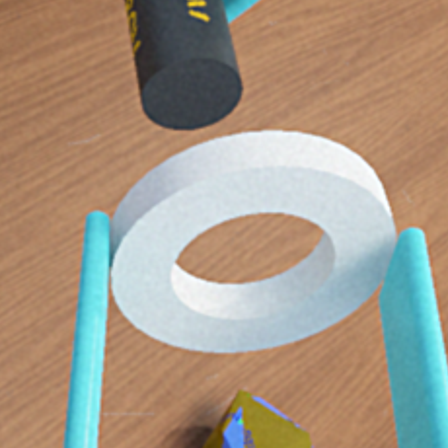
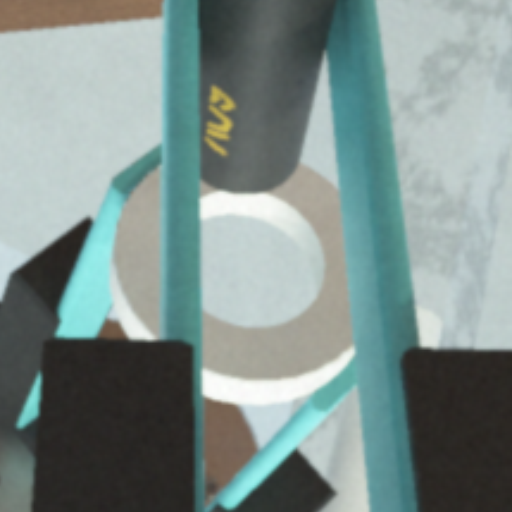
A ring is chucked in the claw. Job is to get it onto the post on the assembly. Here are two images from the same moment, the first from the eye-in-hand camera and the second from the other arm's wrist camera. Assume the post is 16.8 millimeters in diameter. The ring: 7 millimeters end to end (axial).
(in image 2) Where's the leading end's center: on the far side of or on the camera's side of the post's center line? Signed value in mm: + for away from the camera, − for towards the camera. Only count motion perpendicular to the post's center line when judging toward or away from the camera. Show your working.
Image 2: leading end at x=247, y=255, post at x=241, y=142
Image 1: leading end at x=245, y=233, post at x=192, y=95
Let g be the gap along the axis, d the offset away from image 2's camera, and s the offset to the right in image 2
s ≈ 3.7 mm
In image 2 it looks 16.8 mm out along the axis: 0.55 g - 0.84 d + 0.02 s = 16.8
In image 1 it looks 21.5 mm out along the axis: 0.74 g + 0.46 d + 0.5 s = 21.5
Solving: g = 27.7 mm, d = -1.8 mm
So: -1.8
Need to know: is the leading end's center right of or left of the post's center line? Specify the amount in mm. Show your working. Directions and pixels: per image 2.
Leading end at x=247, y=255, post at x=241, y=142
Gap along the axis ≈ 27.7 mm
Pushed straight on, it lands at x=266, y=158
Its miss has a component of 27.2 px right
Scale that way ≈ 7.33 px/mm
Offset = 27.2 / 7.33 = 3.7 mm
So: Right, 3.7 mm
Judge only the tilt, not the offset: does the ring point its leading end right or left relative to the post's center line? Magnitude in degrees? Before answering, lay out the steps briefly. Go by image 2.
Leading end at x=247, y=255
10 mm back along its center line: x=236, y=288
If it were straight, that would be at x=241, y=285
The difference has a component of 4.8 px left
At about 6.31 px/mm, that's 4.8 / 6.31 = 0.8 mm
Its back end leans asin(0.8 / 10) = 5° that way, so its leading end points right
So: Right, 5 degrees
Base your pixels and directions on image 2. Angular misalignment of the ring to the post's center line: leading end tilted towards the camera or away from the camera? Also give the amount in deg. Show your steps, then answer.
Leading end at x=247, y=255
10 mm back along its center line: x=236, y=288
If it were straight, that would be at x=241, y=285
The difference has a component of 3.9 px towards the camera
At about 5.71 px/mm, that's 3.9 / 5.71 = 0.7 mm
Its back end leans asin(0.7 / 10) = 4° that way, so its leading end points away from the camera
So: Away, 4 degrees
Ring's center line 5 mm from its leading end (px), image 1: x=251, y=259
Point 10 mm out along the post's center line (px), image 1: x=201, y=142
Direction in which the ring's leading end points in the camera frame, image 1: [-0.10, -0.78, 0.62]
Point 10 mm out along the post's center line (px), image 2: x=235, y=180
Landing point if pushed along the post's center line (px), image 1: x=216, y=97
